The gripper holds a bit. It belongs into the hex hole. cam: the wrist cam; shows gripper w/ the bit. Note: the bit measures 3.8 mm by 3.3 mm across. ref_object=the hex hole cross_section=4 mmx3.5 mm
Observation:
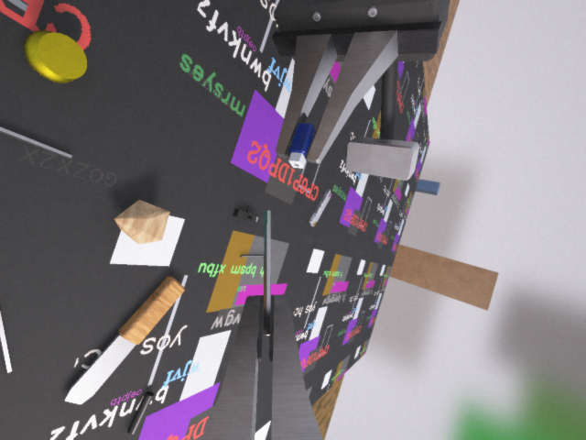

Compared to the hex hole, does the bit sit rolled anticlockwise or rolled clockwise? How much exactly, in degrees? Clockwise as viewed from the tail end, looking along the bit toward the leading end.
Can't tell exactly from this view: somewhere between 65 deg clockwise and 0 deg. I'd look again from closer, or from another side.
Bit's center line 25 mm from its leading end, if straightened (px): [252, 256]
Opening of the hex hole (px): [295, 164]
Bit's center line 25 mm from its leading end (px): [267, 256]
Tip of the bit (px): [267, 211]

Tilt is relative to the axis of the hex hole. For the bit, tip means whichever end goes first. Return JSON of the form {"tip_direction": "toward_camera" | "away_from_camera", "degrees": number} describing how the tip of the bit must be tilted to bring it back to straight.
{"tip_direction": "toward_camera", "degrees": 12}
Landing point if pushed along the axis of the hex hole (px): [283, 162]

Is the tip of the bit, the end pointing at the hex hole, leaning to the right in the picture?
No

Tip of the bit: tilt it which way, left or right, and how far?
17° to the right
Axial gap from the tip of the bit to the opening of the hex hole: 30 mm
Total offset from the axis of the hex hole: 7 mm
